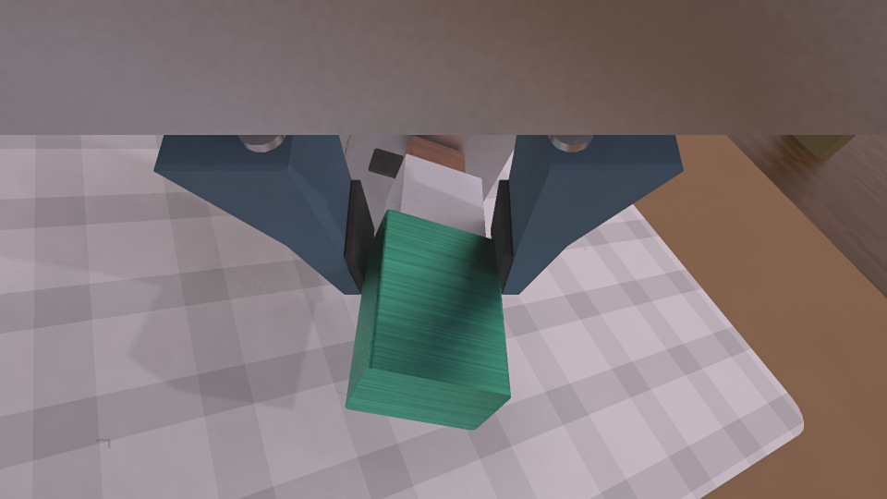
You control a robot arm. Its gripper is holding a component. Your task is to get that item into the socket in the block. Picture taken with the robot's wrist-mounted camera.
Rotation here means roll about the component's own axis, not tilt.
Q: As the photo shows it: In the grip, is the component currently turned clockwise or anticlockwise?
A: Clockwise

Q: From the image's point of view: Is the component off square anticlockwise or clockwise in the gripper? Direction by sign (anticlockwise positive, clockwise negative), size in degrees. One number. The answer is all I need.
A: -22
